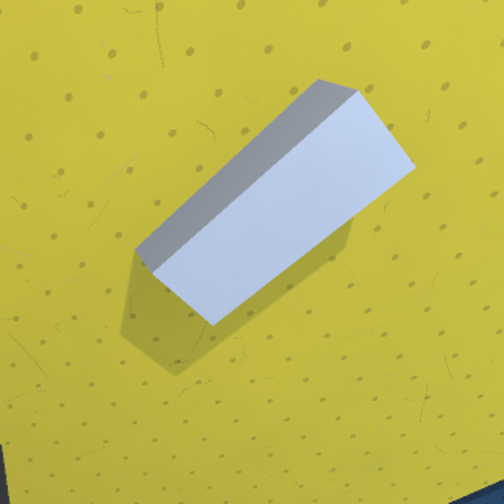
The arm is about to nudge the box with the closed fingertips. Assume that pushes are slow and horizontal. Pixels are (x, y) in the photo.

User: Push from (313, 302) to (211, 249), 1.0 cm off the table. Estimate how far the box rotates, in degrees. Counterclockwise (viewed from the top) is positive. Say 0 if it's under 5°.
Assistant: -36
